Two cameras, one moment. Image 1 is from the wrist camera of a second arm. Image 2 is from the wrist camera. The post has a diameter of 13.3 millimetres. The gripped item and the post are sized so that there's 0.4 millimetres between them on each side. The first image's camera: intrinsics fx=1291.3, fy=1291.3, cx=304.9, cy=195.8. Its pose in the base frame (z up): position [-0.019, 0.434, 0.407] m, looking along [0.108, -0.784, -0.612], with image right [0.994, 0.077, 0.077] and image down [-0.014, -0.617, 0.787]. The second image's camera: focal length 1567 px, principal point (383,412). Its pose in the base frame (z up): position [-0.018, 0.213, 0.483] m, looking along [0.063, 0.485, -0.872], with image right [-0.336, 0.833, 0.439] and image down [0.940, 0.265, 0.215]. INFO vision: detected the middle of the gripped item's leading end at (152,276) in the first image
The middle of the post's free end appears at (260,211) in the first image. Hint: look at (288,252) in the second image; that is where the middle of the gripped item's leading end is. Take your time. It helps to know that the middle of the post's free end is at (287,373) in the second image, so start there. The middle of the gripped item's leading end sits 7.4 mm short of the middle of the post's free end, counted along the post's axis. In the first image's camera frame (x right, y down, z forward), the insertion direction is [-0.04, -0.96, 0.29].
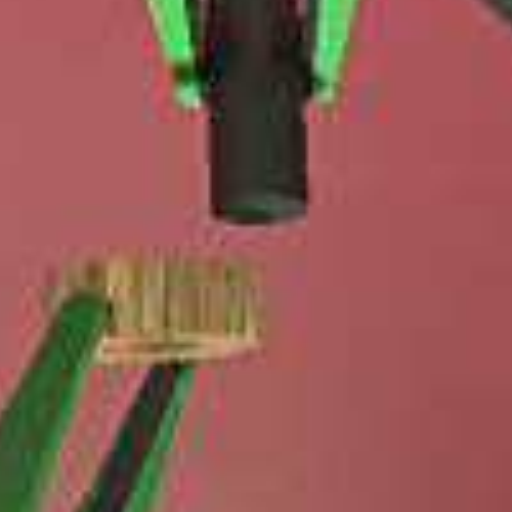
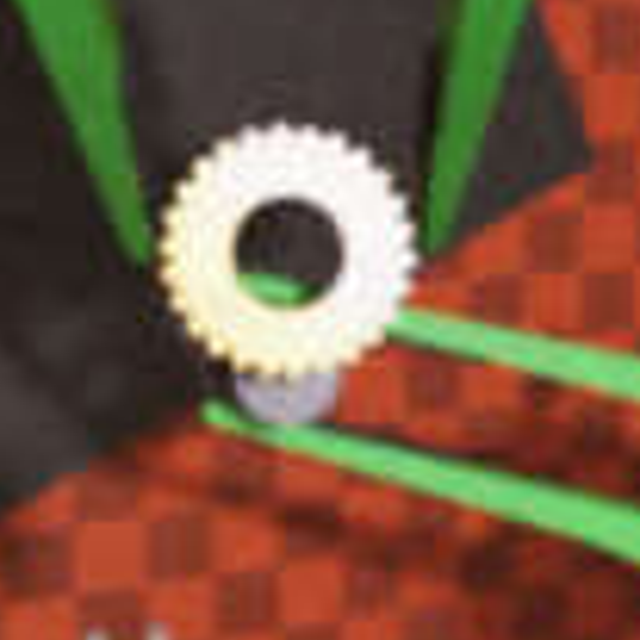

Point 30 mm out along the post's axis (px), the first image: (268,439)
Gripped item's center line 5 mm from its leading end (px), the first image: (153,313)
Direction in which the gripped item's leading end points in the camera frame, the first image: [-0.06, -0.97, 0.24]
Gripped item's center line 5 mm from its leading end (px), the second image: (288,252)
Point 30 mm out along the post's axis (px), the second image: (301,395)
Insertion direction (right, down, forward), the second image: [-0.11, -0.11, 0.99]
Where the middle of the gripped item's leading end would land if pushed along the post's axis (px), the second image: (285,252)
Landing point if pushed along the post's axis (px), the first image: (152,223)
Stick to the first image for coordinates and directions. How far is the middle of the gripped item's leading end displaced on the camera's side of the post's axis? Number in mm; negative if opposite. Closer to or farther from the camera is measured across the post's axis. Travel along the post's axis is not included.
-4.9
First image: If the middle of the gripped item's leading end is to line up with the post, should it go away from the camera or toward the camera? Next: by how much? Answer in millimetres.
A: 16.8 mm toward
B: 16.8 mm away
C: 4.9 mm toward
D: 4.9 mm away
C
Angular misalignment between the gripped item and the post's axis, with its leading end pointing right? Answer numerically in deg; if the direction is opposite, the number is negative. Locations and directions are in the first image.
-1.0
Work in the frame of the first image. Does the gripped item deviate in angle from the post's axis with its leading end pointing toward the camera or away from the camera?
Toward
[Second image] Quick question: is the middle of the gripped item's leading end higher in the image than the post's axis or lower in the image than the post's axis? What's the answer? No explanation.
Higher
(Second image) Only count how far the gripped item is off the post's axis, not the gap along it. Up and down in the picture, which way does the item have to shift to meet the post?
Down
